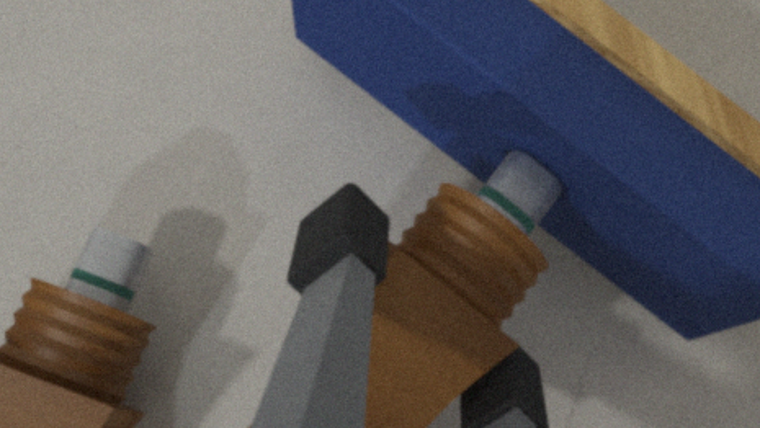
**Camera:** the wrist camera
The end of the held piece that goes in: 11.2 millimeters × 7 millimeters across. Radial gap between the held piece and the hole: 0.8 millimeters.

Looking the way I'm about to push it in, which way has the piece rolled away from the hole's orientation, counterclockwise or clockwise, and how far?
Clockwise, 6°.
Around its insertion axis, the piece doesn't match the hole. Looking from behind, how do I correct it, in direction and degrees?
Counter-clockwise by 6°
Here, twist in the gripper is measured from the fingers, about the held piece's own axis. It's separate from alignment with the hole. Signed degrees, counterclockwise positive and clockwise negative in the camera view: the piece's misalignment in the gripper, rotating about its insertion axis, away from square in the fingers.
22°
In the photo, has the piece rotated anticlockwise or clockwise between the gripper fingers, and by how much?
It has rotated 22° anticlockwise between the fingers.
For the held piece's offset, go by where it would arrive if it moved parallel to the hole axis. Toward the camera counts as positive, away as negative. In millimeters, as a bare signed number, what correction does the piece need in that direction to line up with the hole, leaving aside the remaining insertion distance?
-5.4
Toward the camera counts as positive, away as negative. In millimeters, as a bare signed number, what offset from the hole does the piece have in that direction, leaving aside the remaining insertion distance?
5.4
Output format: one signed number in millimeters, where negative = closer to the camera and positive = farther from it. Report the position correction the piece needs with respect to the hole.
5.4
